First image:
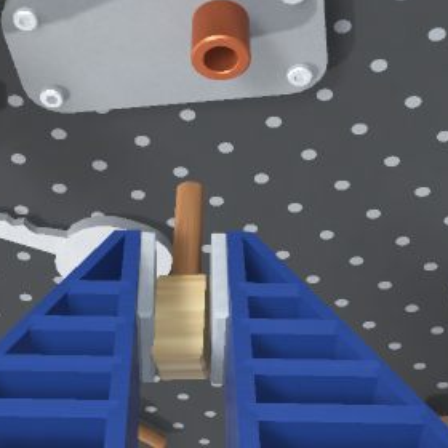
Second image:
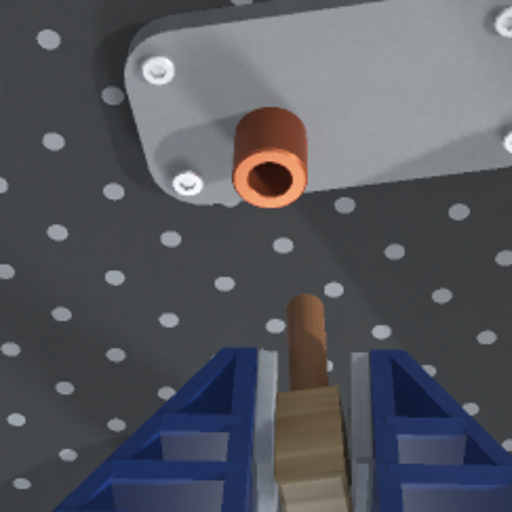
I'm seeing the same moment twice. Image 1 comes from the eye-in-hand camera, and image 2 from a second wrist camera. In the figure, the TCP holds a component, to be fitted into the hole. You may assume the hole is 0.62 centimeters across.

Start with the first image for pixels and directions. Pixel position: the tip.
(190, 190)

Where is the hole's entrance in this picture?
(220, 59)

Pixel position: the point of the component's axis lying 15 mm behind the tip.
(186, 273)

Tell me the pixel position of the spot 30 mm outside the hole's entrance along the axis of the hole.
(221, 189)

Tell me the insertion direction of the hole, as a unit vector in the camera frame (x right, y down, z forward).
[0.05, -0.67, 0.74]

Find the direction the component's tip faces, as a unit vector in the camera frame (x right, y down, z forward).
[0.07, -0.71, 0.70]

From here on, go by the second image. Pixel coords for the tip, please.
(305, 308)

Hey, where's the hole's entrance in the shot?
(269, 180)

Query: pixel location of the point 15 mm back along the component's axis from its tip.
(309, 396)

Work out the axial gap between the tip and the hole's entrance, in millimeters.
28.3

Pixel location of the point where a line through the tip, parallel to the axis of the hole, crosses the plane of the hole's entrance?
(302, 167)

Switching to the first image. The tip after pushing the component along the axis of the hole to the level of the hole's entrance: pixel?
(194, 68)

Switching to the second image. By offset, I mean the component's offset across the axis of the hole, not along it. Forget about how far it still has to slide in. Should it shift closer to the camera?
No

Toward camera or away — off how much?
2.3 mm toward the camera.

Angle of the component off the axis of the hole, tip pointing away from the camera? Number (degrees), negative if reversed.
+3.7

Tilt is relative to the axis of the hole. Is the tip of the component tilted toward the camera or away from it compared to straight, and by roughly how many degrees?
Away from the camera, 3.7°

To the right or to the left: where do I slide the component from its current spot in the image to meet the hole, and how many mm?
To the left, 4.6 mm

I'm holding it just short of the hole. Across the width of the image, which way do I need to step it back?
To the left.

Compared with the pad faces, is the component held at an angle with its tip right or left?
Left

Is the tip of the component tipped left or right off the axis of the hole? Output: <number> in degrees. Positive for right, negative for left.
-1.4

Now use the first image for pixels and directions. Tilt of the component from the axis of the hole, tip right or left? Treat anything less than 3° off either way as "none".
none

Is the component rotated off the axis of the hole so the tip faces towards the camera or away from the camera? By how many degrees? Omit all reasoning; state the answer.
3.7° towards
